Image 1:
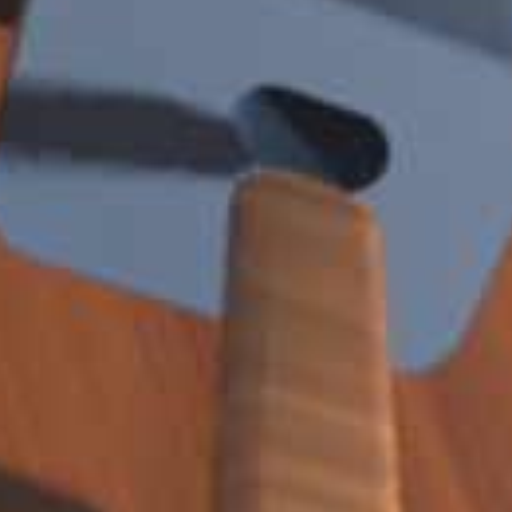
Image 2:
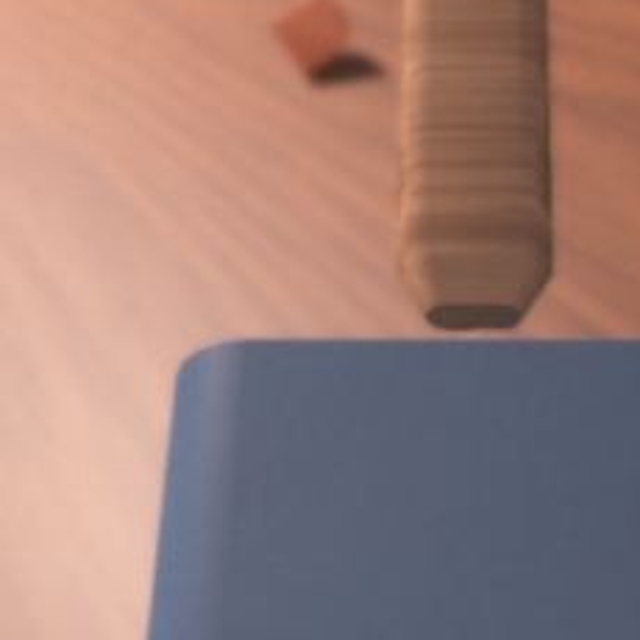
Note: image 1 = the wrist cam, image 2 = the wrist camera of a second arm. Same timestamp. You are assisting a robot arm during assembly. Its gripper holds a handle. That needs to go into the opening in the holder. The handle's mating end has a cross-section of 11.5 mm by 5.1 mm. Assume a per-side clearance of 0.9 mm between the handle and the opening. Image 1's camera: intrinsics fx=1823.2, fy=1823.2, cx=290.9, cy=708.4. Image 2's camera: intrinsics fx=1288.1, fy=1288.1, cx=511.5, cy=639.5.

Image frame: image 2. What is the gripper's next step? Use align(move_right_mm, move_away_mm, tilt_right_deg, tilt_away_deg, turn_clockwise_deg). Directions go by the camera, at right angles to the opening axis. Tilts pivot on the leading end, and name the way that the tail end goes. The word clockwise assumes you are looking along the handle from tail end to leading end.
align(-0.3, -0.6, 0, 0, 0)
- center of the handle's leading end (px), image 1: [303, 195]
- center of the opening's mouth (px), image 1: [309, 140]
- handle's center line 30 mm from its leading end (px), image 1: [304, 398]
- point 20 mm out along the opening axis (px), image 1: [309, 253]
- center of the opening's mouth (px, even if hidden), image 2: [467, 426]
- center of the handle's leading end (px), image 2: [473, 317]
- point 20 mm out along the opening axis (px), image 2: [471, 189]
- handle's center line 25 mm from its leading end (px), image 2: [475, 48]
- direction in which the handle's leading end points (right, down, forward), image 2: [0.01, 0.93, -0.36]
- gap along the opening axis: 9.2 mm
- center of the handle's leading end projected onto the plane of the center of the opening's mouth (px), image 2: [472, 431]
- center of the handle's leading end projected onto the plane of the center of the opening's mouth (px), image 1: [303, 146]
